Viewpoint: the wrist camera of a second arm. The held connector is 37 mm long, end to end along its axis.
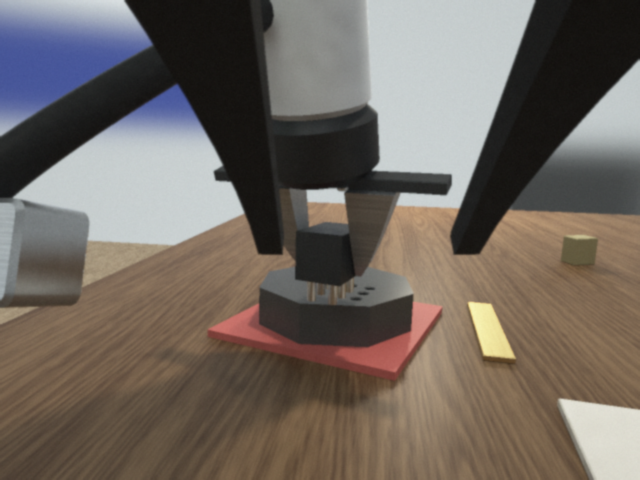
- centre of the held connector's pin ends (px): x=331, y=295
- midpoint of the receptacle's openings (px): x=353, y=291
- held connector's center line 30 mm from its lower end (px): x=332, y=241
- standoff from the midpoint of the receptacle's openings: 6.8 mm
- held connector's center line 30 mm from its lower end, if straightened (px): x=332, y=241
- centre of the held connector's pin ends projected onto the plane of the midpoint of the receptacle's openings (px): x=330, y=307
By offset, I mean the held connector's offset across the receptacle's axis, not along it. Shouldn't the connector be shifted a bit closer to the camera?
No
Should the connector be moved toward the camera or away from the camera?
away from the camera
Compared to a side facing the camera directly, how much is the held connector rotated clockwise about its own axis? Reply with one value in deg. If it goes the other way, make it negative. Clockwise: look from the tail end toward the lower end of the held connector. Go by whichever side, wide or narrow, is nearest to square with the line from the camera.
23
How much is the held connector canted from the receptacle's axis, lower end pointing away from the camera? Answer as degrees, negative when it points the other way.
0
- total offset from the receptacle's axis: 33.9 mm
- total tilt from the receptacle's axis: 0°
